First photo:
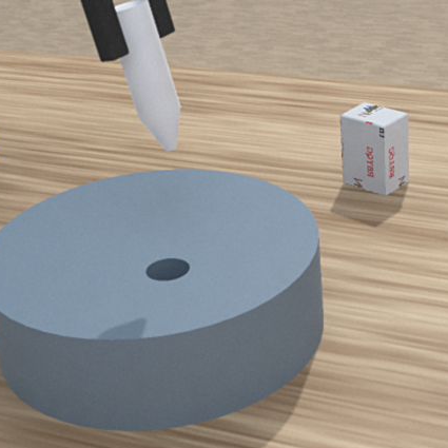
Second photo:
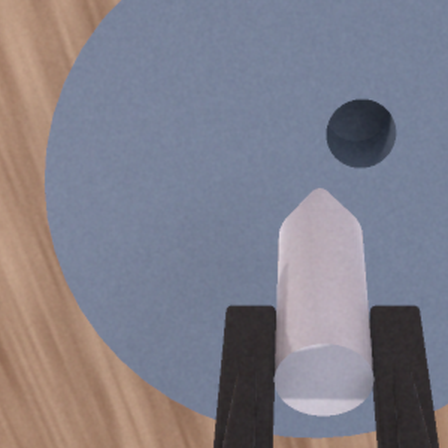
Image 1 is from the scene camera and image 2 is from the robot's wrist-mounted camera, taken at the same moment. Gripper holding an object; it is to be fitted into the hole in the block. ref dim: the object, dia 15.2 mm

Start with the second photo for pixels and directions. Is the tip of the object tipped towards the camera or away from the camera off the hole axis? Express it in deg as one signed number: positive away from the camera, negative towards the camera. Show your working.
If it were straight, the object would be seen about 19° from end-on
It's seen about 33° from end-on
Its tail end leans 33 - 19 = 14° away from the camera, so its tip points towards the camera
Answer: -14
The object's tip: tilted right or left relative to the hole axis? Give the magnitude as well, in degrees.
right, 1°
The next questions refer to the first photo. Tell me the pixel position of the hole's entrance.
(167, 269)
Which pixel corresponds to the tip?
(171, 149)
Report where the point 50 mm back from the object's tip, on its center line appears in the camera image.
(126, 9)
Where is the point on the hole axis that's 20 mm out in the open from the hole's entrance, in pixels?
(160, 221)
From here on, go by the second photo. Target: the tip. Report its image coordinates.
(319, 196)
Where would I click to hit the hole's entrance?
(361, 134)
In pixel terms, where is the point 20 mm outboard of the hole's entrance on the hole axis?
(365, 159)
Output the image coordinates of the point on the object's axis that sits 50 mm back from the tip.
(323, 375)
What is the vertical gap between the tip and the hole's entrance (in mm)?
44.2 mm
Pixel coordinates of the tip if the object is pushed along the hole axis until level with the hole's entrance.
(317, 134)
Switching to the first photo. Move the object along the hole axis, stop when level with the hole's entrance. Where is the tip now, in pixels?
(185, 257)
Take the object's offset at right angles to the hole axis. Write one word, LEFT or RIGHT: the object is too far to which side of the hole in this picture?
RIGHT
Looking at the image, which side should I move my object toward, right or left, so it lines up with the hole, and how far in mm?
Left, 7.2 mm
